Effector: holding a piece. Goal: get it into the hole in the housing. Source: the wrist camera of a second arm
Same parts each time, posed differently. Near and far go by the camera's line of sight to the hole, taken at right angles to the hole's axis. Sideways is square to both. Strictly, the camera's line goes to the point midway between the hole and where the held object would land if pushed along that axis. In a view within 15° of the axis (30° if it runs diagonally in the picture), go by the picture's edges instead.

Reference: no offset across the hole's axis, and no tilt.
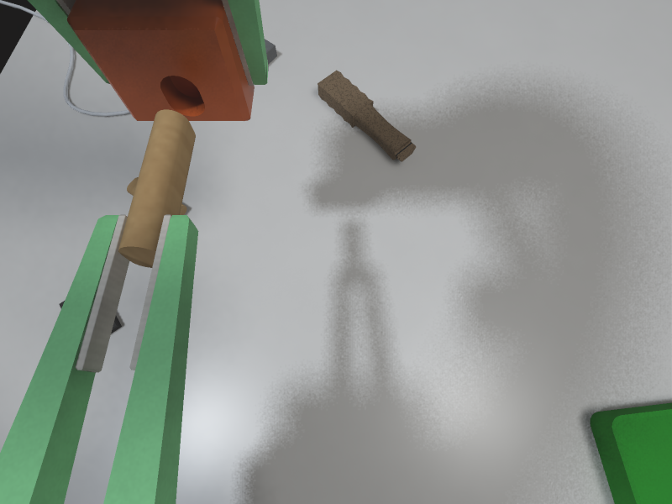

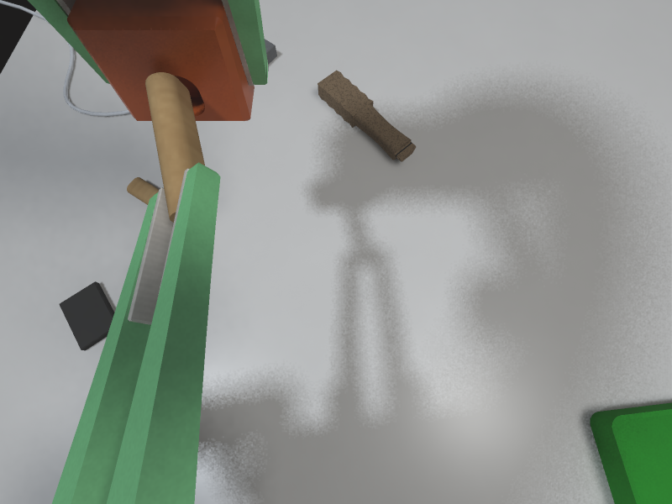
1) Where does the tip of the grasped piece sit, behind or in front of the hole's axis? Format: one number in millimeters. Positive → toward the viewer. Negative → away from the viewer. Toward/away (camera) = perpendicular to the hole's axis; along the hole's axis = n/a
+2.8

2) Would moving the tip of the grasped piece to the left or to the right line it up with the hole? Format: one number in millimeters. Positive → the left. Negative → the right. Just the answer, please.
-4.3

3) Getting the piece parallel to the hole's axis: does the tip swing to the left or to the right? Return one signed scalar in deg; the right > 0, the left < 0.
+18
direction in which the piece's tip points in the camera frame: [-0.28, -0.93, 0.24]
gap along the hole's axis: 2.1 mm

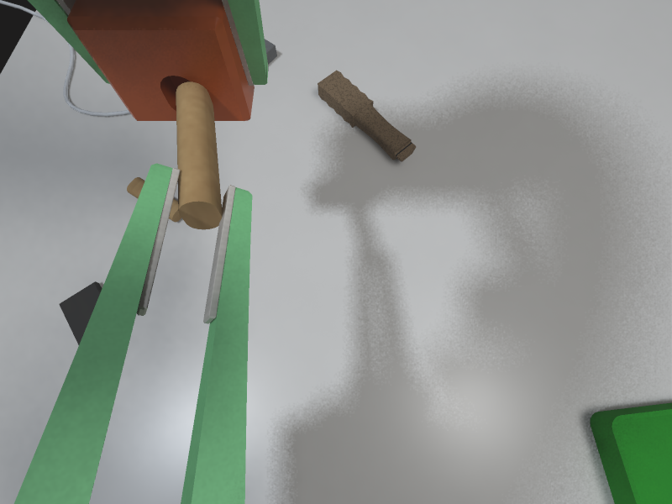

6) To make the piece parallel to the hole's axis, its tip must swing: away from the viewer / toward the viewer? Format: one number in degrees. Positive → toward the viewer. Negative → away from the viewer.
+7

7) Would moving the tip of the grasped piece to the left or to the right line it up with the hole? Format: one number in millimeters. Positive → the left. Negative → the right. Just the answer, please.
+3.4

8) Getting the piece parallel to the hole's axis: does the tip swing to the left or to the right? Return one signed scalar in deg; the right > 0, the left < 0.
+10
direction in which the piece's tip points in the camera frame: [-0.20, -0.89, 0.41]
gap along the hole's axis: 1.5 mm

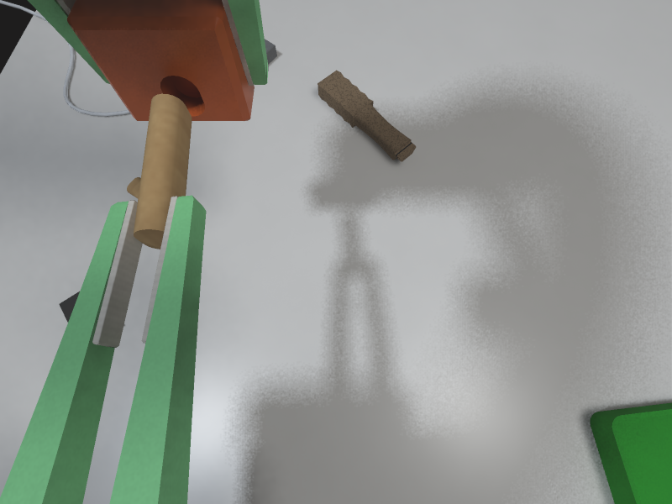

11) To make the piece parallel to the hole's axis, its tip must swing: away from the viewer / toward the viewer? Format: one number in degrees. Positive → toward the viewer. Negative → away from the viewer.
-1

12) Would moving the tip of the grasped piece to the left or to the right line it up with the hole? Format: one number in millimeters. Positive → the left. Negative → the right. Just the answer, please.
-2.0

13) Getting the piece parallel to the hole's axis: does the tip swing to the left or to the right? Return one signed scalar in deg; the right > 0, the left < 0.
+6
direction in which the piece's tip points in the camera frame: [-0.07, -0.94, 0.34]
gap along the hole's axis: 6.4 mm

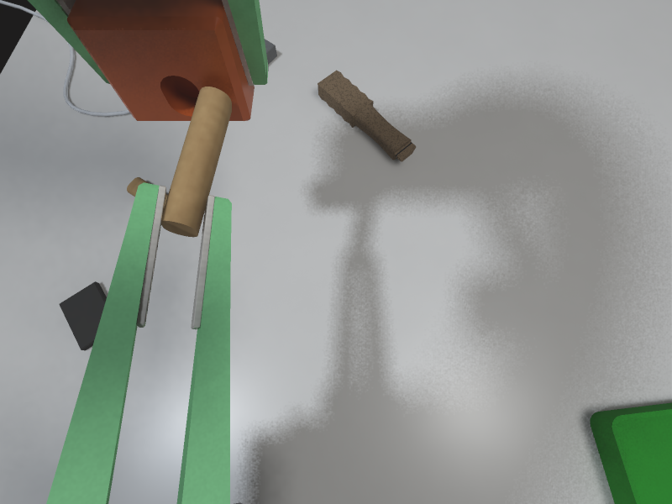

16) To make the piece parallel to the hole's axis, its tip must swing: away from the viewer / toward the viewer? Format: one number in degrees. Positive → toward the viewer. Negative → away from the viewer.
-12

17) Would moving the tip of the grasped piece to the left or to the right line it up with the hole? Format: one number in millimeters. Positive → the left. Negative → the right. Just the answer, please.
+9.2

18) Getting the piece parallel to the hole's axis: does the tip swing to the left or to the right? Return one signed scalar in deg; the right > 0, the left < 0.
-4
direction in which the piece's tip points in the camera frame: [0.15, -0.95, 0.26]
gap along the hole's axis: 1.5 mm

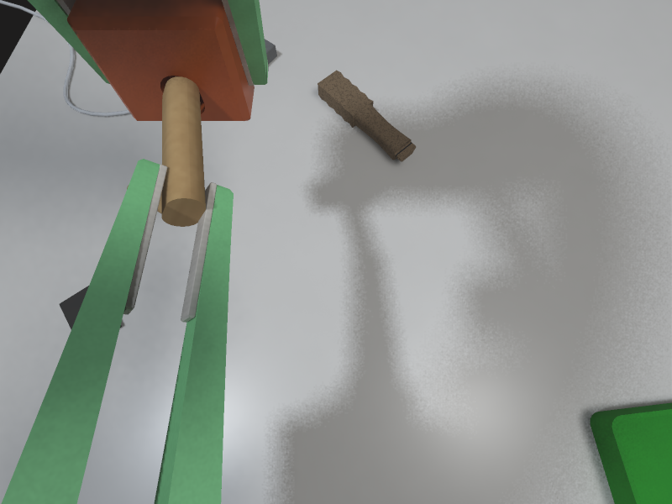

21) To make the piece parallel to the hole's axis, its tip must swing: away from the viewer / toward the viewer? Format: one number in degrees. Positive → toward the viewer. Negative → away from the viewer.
+6

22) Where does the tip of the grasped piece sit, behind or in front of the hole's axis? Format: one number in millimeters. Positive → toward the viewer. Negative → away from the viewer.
+1.6

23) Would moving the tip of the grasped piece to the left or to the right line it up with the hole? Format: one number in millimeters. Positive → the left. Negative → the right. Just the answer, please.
-0.8

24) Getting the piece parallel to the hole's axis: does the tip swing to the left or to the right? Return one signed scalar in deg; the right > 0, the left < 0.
+9
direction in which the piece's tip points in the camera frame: [-0.19, -0.90, 0.40]
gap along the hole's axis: 1.3 mm

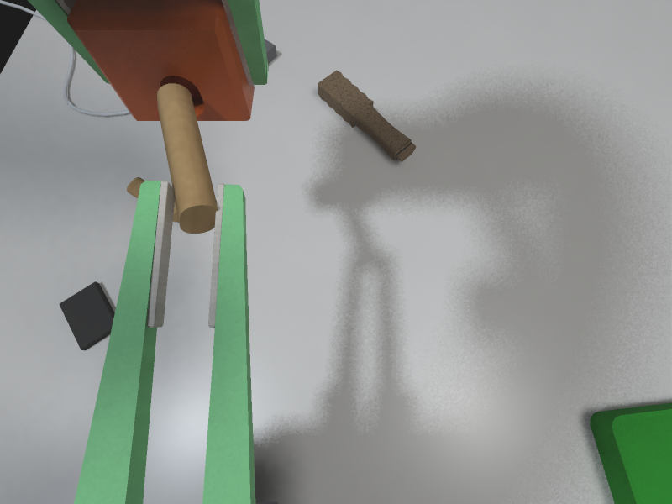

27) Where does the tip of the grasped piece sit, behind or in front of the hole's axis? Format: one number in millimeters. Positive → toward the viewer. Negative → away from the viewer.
+0.5

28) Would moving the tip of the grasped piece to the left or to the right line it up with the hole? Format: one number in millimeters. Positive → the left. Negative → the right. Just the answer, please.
-1.9

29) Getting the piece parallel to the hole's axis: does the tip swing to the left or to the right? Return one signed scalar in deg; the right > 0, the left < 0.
+17
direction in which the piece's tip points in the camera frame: [-0.32, -0.88, 0.36]
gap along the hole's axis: 3.7 mm

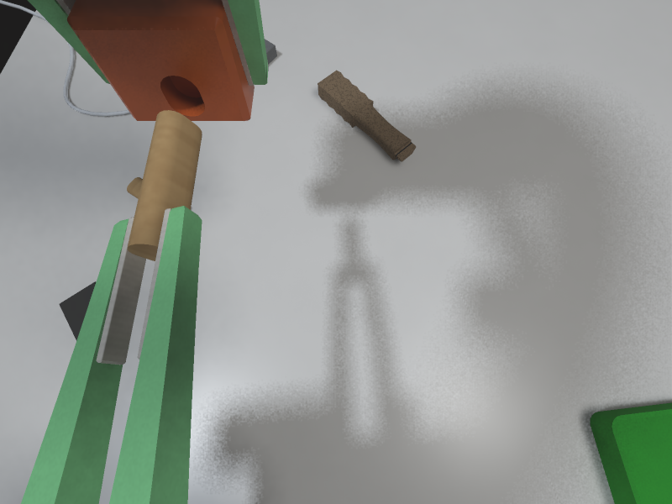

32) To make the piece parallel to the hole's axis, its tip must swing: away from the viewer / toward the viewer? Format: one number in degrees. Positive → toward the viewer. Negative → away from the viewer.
0

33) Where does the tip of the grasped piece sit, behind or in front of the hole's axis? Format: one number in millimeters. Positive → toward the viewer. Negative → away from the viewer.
-1.7

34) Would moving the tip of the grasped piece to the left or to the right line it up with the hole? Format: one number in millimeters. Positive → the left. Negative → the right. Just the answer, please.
+0.9

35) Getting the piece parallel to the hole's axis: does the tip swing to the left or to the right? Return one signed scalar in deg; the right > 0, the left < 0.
+2
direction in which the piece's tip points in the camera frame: [-0.02, -0.92, 0.39]
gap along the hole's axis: 9.8 mm
